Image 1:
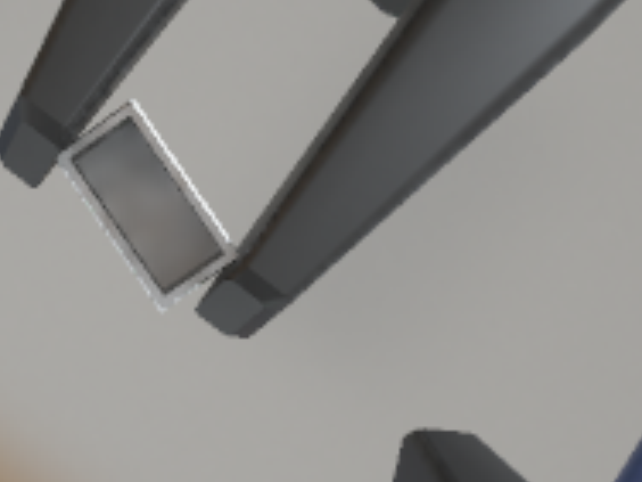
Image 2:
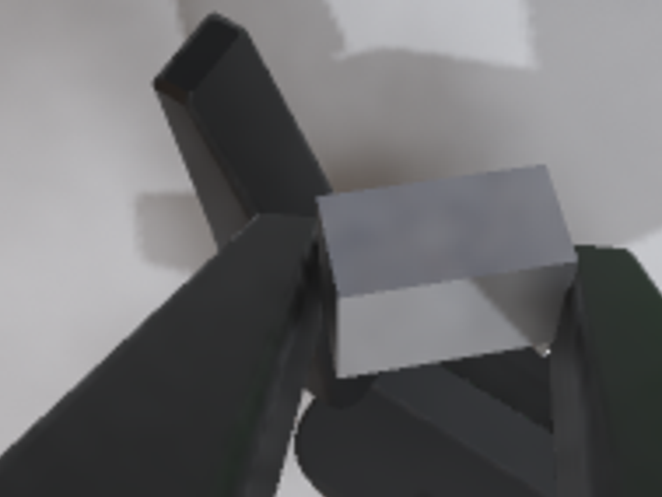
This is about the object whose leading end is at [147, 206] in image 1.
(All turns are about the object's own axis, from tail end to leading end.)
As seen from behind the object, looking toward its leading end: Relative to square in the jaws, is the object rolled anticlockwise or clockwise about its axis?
anticlockwise

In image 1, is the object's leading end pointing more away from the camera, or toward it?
toward

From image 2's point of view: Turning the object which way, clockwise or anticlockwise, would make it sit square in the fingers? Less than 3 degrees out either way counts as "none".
clockwise

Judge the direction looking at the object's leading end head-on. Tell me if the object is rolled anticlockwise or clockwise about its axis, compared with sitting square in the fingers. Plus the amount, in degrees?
18 degrees clockwise
